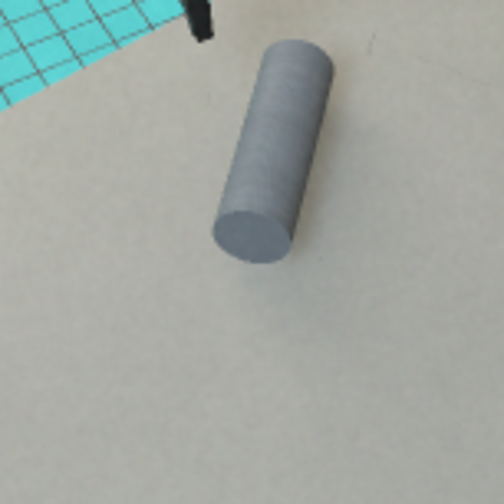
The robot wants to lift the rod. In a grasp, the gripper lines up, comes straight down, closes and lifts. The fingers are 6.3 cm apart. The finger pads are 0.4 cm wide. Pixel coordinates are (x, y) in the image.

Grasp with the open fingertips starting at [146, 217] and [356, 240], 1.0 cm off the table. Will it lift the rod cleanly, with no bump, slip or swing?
Yes.
